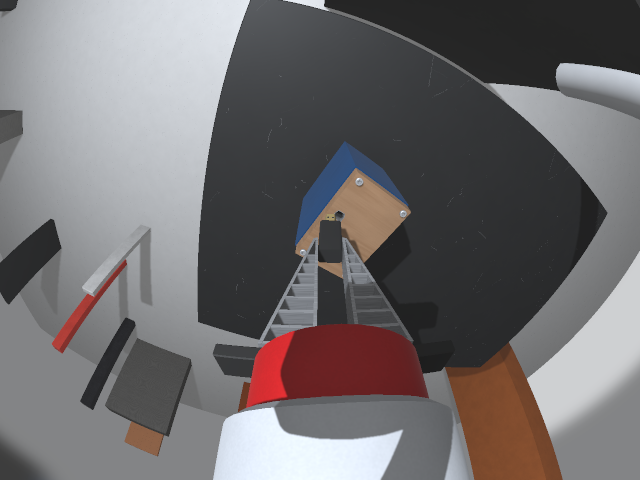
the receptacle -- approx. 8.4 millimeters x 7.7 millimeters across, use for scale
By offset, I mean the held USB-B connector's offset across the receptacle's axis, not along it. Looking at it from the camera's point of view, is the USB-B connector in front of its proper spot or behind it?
front
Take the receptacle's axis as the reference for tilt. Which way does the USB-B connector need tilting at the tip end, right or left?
Left
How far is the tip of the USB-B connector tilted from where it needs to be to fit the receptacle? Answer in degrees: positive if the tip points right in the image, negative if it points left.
+2°
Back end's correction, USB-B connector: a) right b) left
a
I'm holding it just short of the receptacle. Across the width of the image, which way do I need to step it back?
To the right.
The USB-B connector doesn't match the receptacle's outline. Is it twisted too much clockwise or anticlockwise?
anticlockwise
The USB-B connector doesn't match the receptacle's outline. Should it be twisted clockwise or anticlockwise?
clockwise
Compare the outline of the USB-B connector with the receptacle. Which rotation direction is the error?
Counterclockwise
